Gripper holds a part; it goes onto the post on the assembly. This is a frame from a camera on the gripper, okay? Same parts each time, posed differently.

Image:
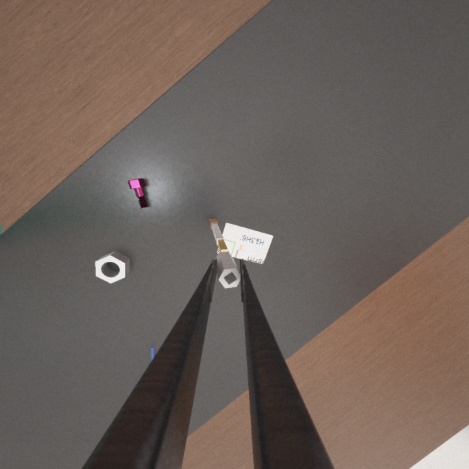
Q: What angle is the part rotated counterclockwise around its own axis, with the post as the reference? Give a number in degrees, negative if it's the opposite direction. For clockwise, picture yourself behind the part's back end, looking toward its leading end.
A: 31
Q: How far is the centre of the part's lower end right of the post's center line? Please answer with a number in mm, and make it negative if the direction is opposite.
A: -2.4
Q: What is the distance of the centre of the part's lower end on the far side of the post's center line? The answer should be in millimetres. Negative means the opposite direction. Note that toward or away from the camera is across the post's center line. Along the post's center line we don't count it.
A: -1.6
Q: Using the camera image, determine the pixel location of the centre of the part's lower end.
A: [224, 259]
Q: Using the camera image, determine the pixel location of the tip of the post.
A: [224, 252]
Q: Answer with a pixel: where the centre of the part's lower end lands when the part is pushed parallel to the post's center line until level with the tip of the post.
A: [221, 252]

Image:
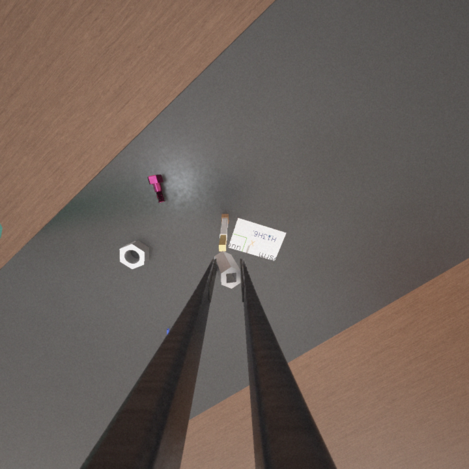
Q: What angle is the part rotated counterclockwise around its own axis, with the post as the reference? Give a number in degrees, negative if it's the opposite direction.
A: 0
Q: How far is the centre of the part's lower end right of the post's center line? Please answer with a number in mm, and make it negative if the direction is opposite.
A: 1.4
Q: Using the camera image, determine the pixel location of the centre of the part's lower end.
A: [223, 259]
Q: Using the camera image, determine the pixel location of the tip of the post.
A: [222, 248]
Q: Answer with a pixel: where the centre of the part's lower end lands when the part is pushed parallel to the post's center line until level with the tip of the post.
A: [223, 248]

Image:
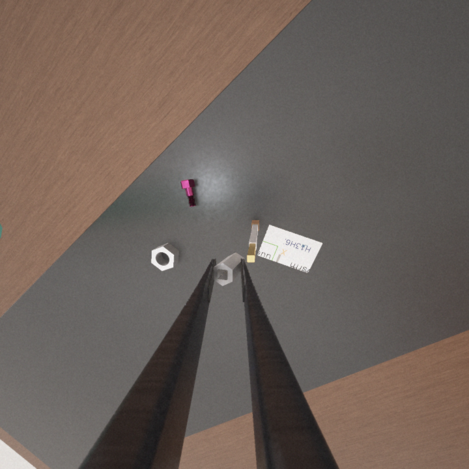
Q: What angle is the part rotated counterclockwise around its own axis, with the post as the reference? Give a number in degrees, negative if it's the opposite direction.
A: 0
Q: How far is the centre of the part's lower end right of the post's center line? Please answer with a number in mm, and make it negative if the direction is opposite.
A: -11.4
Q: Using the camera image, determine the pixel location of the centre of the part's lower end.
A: [236, 261]
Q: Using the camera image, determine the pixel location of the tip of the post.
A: [250, 258]
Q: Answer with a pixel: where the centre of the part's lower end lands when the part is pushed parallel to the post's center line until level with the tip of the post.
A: [237, 256]

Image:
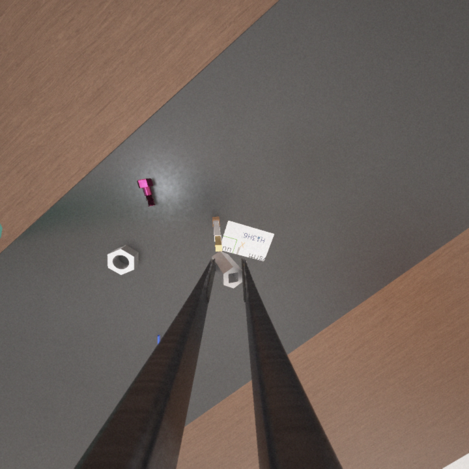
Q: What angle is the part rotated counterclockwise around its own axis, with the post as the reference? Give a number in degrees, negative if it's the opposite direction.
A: 0
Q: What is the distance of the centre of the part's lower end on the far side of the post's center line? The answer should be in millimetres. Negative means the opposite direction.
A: -2.0
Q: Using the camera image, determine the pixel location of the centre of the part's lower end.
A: [220, 259]
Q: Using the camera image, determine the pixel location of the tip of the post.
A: [218, 248]
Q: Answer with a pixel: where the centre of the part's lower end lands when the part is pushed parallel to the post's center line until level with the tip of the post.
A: [218, 246]

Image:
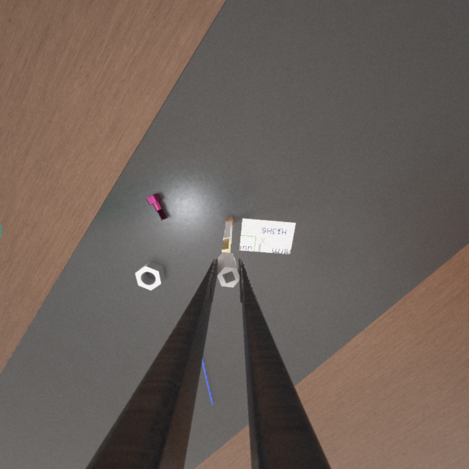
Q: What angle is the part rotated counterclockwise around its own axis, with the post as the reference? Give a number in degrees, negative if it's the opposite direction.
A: 7
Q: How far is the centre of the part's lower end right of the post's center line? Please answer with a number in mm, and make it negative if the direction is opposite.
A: 1.1
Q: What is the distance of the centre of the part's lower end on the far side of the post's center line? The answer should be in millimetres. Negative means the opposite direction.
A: -0.5
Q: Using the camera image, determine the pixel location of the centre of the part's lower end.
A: [226, 260]
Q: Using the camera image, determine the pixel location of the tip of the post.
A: [225, 252]
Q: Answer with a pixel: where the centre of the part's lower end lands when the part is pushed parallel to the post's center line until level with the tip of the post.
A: [227, 252]

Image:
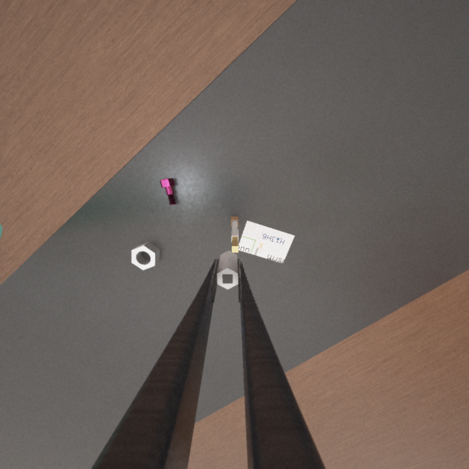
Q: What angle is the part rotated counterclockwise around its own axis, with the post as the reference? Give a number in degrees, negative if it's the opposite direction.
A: 0
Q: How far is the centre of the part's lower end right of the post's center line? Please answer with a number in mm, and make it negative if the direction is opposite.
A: -5.3
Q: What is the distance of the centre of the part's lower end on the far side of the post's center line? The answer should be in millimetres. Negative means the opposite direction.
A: -2.3
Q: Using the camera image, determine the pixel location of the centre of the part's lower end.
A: [228, 259]
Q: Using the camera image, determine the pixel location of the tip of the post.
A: [235, 249]
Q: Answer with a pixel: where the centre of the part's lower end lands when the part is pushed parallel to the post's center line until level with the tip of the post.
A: [229, 246]
